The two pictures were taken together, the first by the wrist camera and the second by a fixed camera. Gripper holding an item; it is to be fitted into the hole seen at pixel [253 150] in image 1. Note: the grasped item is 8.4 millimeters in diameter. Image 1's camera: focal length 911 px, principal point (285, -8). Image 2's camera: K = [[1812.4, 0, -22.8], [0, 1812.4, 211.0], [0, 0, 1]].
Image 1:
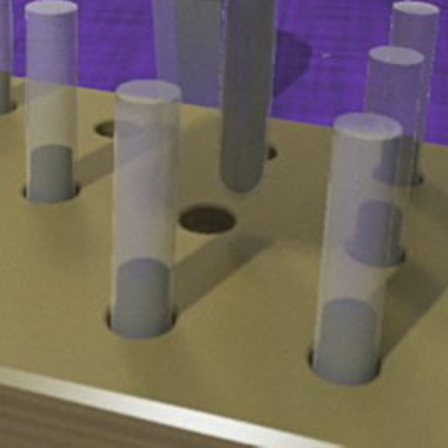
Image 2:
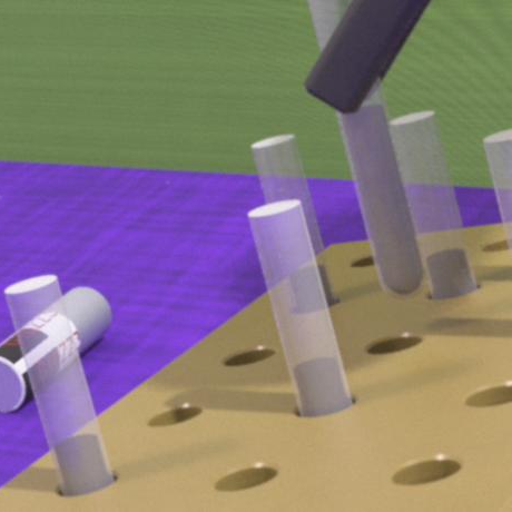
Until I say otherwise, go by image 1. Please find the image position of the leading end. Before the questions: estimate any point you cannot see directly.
(239, 195)

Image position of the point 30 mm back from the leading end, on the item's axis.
(250, 20)

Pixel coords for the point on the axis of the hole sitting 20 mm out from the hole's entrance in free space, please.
(259, 54)

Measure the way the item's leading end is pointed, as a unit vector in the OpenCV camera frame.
[-0.07, 0.96, 0.26]

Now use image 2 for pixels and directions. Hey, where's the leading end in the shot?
(408, 297)

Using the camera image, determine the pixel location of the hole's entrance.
(249, 355)

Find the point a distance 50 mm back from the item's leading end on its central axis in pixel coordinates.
(339, 20)

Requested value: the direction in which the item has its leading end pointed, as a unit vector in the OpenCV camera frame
[0.27, 0.95, 0.16]

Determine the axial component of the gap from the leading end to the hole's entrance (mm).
6.2 mm

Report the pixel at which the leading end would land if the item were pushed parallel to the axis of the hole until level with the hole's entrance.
(417, 331)

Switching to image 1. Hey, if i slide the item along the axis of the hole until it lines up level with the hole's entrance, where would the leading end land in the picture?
(237, 229)

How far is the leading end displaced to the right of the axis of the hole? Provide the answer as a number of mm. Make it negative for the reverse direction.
-2.0

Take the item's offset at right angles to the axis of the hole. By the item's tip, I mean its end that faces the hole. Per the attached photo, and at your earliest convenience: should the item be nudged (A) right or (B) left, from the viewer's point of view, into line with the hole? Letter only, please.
A

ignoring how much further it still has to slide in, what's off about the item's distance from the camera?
it's too close

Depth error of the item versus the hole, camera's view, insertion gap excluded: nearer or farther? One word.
nearer
